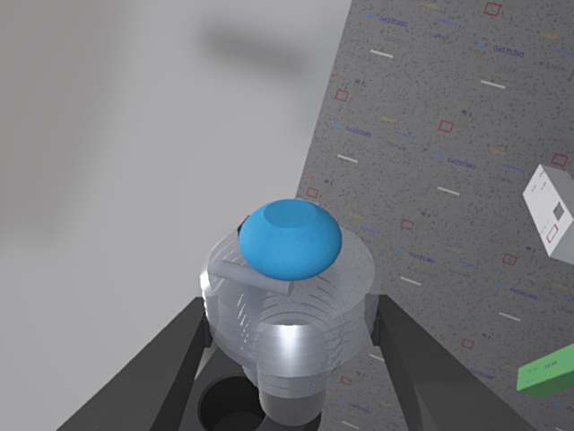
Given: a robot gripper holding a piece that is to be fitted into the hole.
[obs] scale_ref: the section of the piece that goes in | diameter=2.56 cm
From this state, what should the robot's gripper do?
Shift the piece 22.7 mm to the left. Then guide it straight in.

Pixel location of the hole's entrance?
(234, 403)

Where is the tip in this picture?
(292, 396)

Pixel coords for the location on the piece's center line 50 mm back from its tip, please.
(291, 304)

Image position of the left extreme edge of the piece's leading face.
(261, 399)

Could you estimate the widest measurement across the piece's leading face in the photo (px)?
62 px

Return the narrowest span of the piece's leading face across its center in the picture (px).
56 px

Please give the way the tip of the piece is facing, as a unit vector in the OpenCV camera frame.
[0.02, 0.83, 0.56]

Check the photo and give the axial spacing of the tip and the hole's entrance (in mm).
0.2 mm
